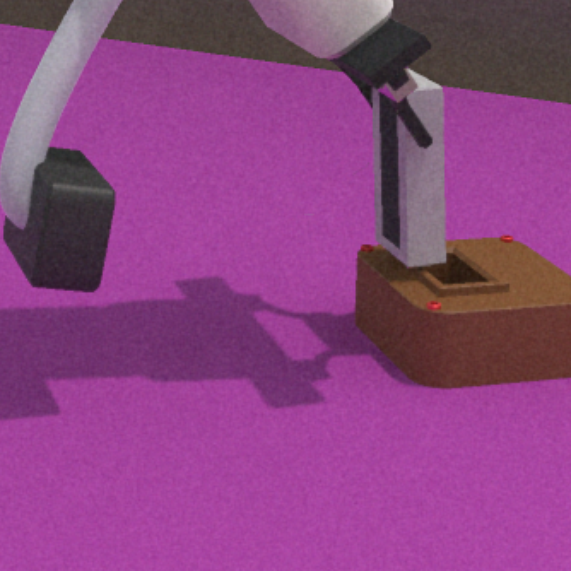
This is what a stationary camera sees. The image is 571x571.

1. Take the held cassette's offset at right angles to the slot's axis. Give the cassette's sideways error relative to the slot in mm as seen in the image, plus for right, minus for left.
-14.4 mm

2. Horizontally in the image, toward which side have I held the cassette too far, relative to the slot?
The left.

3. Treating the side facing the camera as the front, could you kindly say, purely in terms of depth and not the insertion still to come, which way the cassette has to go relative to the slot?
Toward the front

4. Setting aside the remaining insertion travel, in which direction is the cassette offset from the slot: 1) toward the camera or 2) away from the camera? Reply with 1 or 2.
2

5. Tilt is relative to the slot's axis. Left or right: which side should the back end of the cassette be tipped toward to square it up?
Right

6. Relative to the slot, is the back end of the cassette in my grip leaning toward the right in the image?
No
